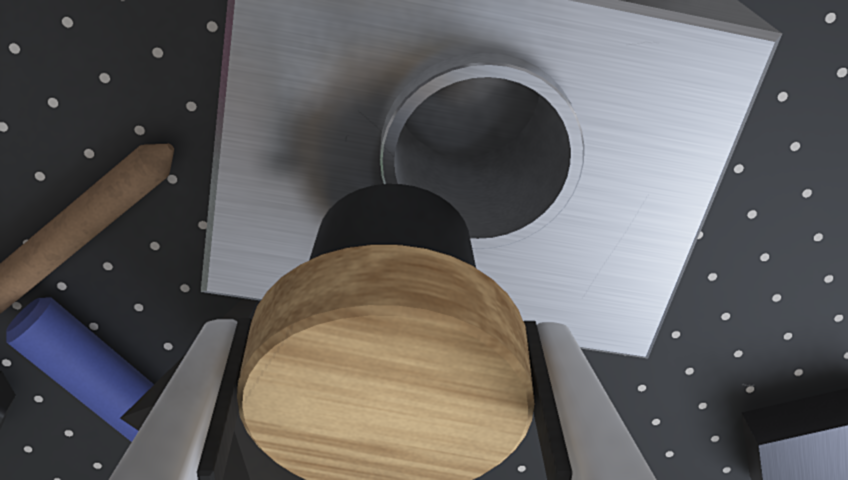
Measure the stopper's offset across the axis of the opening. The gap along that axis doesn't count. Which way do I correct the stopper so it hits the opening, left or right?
right

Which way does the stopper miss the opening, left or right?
left

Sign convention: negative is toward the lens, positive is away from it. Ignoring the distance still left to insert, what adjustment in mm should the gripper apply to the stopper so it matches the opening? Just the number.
-12

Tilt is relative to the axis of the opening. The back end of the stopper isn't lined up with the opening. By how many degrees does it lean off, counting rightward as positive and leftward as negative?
-3°

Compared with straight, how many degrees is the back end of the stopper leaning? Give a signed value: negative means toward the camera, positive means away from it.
+10°
